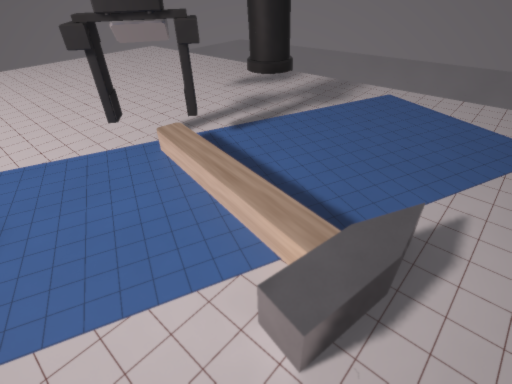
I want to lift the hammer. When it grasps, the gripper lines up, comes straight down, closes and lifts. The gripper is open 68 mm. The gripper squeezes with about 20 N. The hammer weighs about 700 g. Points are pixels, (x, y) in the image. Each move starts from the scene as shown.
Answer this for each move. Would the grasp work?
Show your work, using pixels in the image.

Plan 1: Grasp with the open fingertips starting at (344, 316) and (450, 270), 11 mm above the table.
Way in: a finger hits the hammer at (335, 273).
Answer: No.

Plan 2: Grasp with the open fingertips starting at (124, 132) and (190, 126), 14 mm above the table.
Way in: clear.
The fingers overlap it by 9 mm from their tips.
They only catch its edge, so the first finger pushes it aside.
Answer: No.
